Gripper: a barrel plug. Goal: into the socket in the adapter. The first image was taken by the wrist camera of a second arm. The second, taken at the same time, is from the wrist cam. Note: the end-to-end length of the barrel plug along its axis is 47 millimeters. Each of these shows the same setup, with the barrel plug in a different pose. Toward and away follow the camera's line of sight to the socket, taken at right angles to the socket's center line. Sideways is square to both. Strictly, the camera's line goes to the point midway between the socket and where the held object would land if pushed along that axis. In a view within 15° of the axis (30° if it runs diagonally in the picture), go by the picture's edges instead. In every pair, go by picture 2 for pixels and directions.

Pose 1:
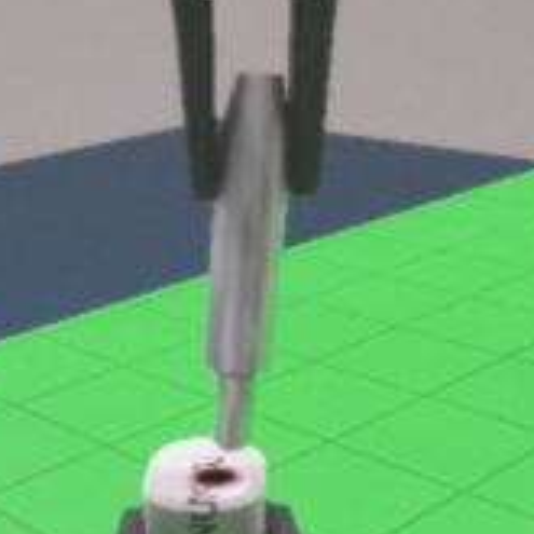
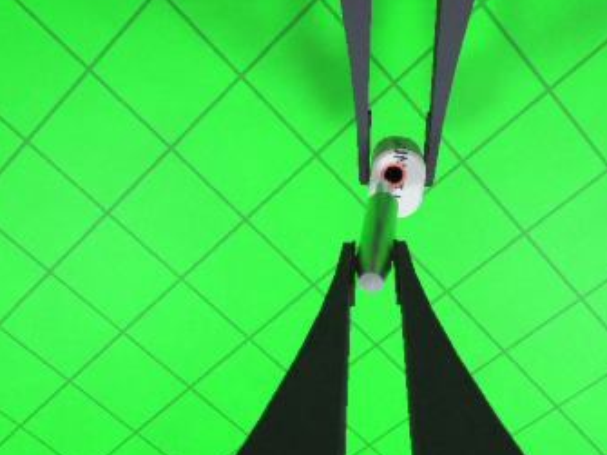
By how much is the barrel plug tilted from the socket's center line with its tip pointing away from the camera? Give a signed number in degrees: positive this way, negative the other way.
-9
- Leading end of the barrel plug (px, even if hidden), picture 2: (385, 187)
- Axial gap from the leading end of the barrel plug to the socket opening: 3 mm

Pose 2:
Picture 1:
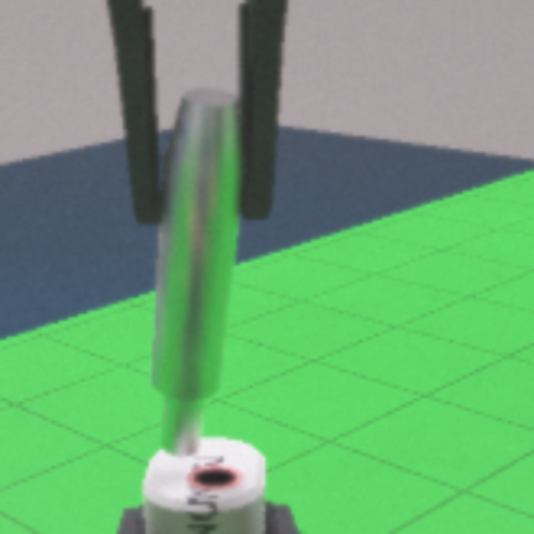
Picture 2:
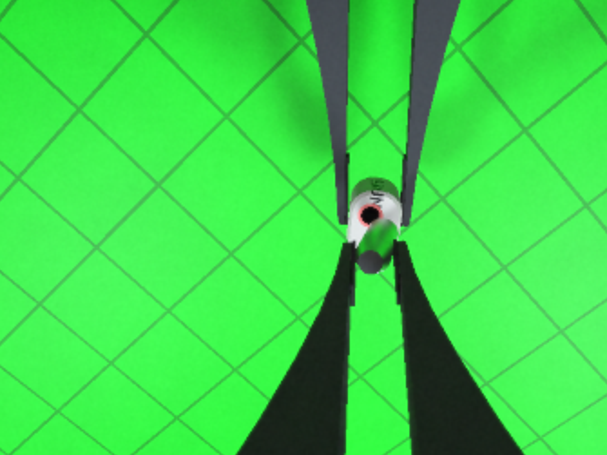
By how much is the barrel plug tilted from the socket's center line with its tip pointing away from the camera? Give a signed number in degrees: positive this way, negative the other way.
11
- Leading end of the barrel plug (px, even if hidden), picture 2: (385, 227)
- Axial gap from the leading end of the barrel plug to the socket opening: 3 mm

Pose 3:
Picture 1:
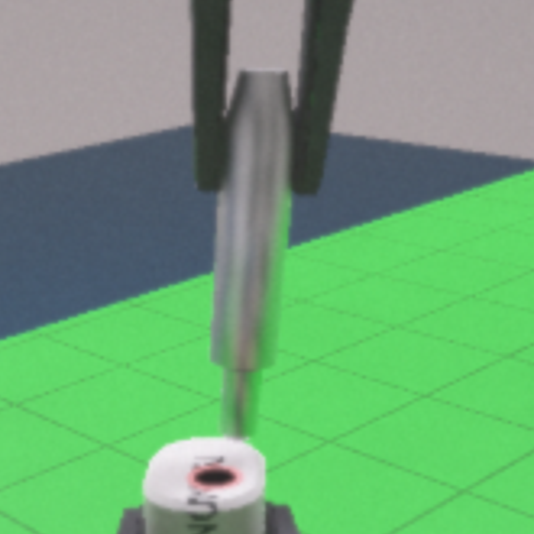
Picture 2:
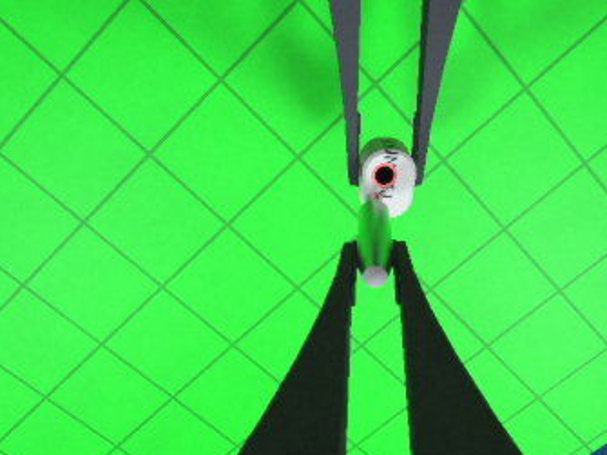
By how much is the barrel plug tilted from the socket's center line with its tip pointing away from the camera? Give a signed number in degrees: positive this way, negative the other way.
-1
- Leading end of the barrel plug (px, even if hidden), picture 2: (373, 199)
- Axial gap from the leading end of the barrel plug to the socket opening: 3 mm

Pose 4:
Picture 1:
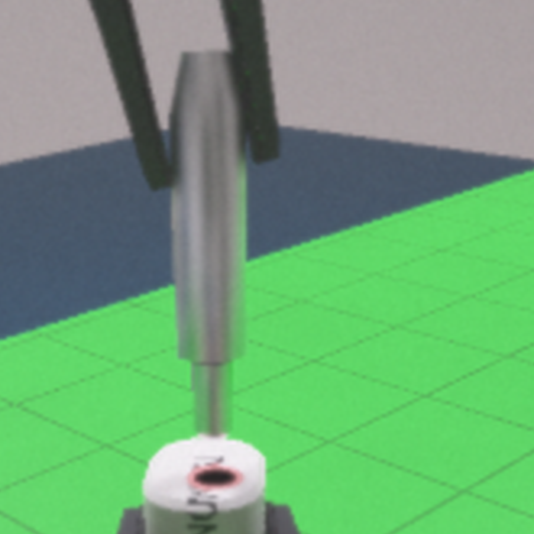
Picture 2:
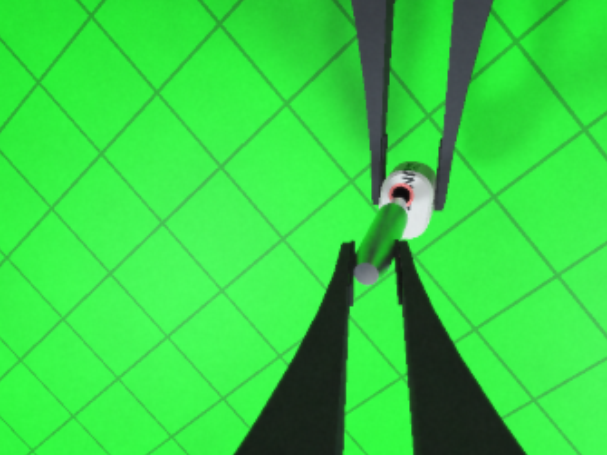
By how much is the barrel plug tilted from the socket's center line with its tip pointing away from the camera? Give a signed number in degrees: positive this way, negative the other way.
-5
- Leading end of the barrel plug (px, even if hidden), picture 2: (398, 204)
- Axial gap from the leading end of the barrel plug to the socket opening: 6 mm

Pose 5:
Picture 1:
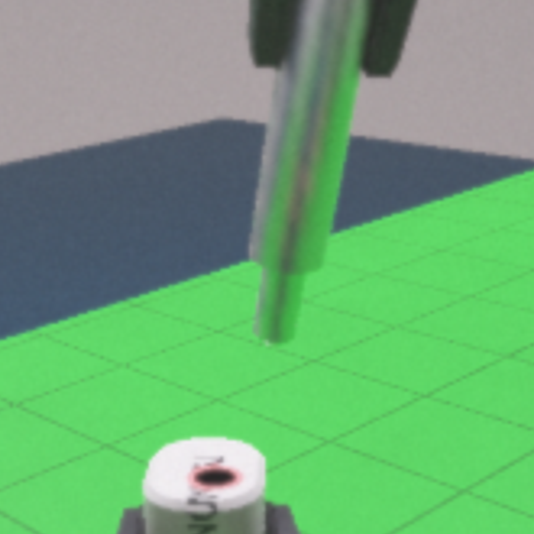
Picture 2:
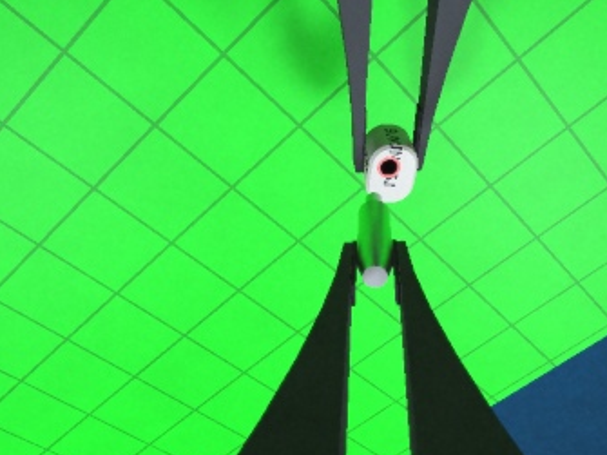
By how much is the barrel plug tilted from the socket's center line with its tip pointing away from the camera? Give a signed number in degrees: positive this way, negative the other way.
11
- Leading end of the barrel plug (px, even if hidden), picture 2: (373, 199)
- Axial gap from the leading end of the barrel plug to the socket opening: 19 mm
